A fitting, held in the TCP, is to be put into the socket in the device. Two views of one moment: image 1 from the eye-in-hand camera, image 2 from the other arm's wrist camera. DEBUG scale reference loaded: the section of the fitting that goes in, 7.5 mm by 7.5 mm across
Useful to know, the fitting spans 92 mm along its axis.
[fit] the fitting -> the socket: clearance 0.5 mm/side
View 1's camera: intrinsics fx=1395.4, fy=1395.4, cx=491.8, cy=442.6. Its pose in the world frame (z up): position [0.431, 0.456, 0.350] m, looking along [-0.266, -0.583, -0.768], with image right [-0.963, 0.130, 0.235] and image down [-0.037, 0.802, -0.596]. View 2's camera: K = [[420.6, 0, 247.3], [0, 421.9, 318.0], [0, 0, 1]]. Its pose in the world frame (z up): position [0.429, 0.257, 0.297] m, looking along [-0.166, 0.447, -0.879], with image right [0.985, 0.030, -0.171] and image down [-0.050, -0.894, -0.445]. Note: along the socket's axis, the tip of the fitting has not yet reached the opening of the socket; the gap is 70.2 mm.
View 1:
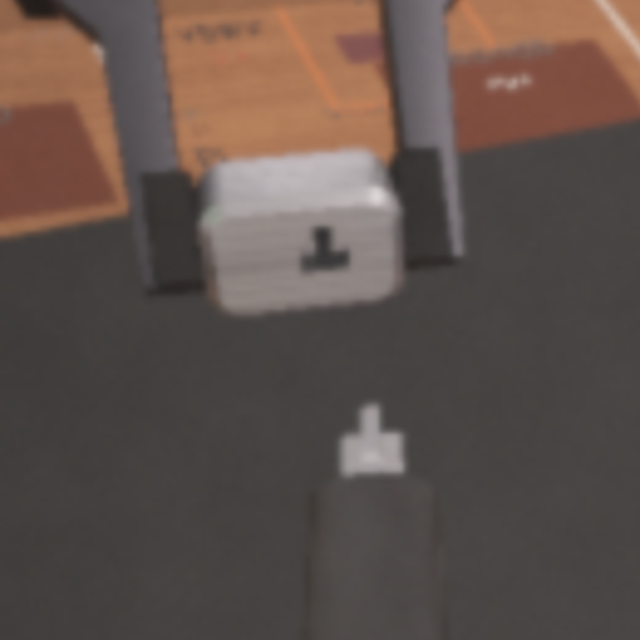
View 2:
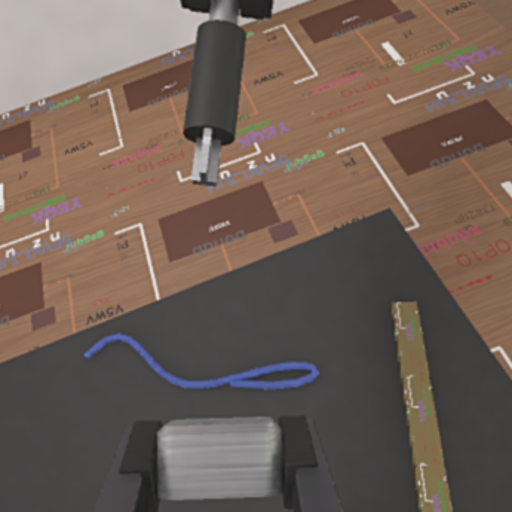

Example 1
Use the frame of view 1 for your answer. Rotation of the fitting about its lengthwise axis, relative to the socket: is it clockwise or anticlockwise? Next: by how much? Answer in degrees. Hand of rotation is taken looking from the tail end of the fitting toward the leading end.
Hard to tell from this view: probably between 22 degrees clockwise and 8 degrees anticlockwise. A closer look or another angle would help.
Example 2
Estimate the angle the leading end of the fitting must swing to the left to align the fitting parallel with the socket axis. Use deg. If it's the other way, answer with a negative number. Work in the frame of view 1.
7
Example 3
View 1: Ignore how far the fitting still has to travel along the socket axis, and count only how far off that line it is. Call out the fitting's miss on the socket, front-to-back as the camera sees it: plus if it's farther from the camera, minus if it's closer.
-9.3 mm
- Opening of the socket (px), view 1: [323, 248]
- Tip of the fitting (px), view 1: [371, 428]
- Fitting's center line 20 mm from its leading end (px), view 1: [374, 534]
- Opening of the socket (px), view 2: [208, 422]
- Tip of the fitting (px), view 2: [203, 179]
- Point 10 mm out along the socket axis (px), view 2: [208, 387]
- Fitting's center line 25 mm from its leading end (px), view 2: [212, 104]
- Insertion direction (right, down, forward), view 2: [0.03, 0.99, -0.13]
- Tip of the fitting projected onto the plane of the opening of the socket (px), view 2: [207, 426]
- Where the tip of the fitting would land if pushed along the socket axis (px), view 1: [317, 199]
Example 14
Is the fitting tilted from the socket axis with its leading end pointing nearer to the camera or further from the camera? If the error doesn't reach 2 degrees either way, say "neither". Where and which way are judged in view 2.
Nearer
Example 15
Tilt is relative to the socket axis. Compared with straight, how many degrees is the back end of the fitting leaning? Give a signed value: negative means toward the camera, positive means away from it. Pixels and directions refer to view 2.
+4°
